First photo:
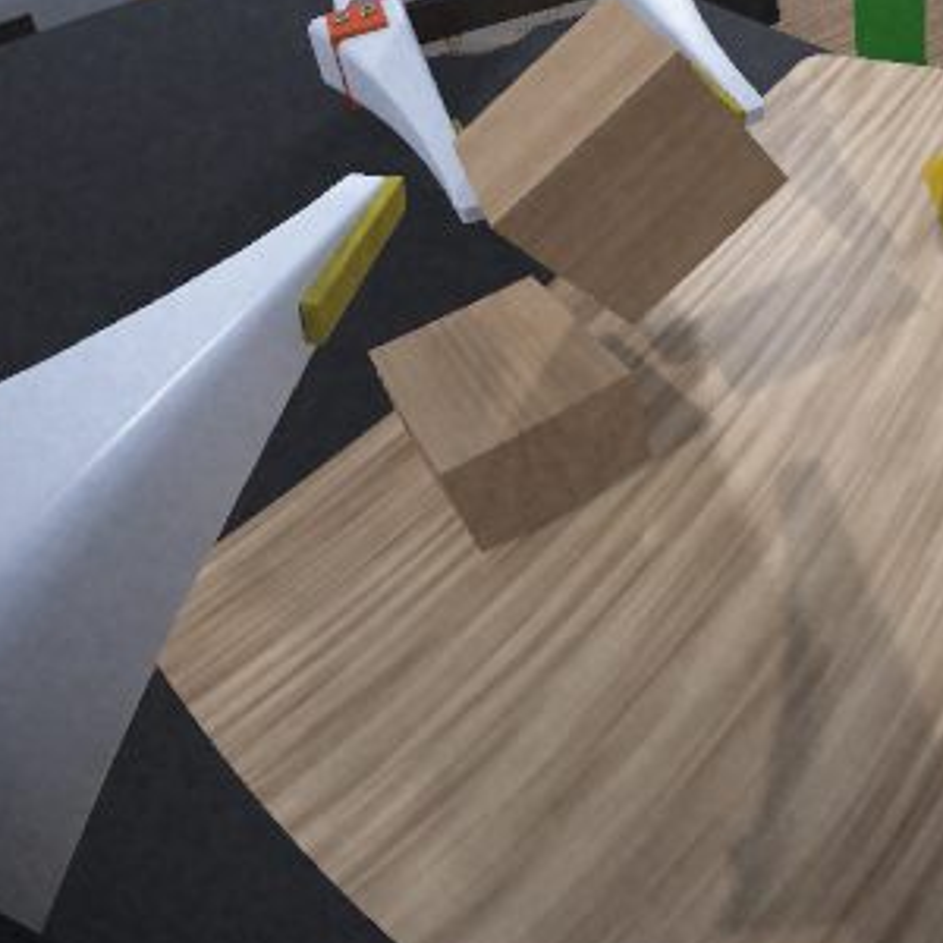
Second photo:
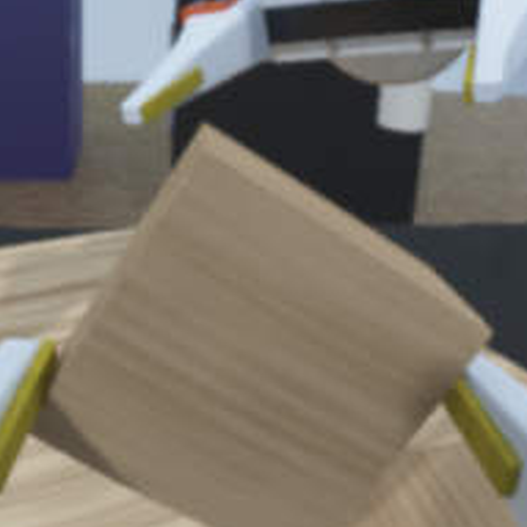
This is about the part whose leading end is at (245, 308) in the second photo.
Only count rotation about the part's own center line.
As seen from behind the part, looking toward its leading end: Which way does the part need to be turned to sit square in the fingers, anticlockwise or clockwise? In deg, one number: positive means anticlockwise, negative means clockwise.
31
